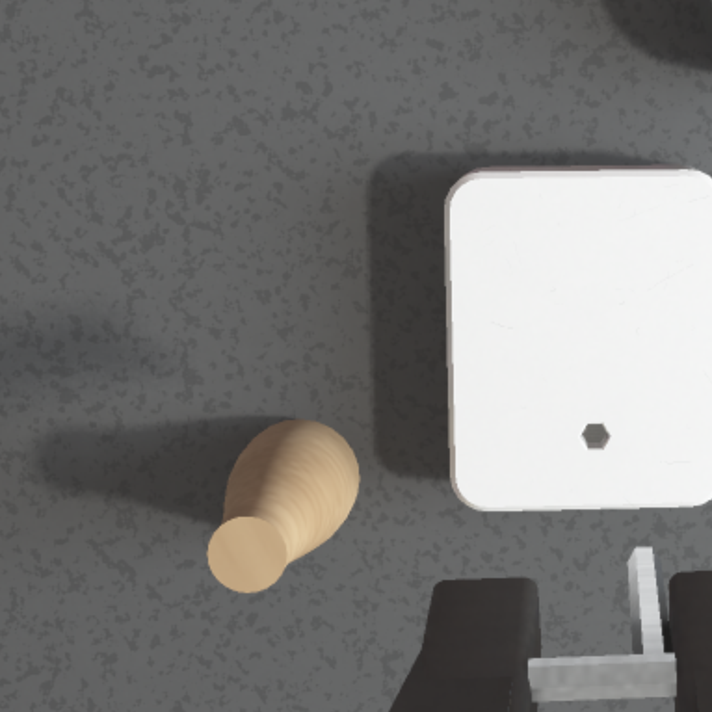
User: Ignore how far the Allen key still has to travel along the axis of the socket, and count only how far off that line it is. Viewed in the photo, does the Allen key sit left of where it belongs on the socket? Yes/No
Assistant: No

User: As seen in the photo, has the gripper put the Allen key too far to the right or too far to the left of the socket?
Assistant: It has put it too far to the right.

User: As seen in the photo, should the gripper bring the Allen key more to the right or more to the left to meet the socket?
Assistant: It should bring it more to the left.

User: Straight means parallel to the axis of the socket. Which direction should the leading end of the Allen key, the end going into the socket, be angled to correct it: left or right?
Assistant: left

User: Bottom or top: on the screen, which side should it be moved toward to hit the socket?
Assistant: bottom

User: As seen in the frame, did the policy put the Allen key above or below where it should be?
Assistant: Above

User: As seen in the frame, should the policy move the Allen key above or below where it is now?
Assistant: Below
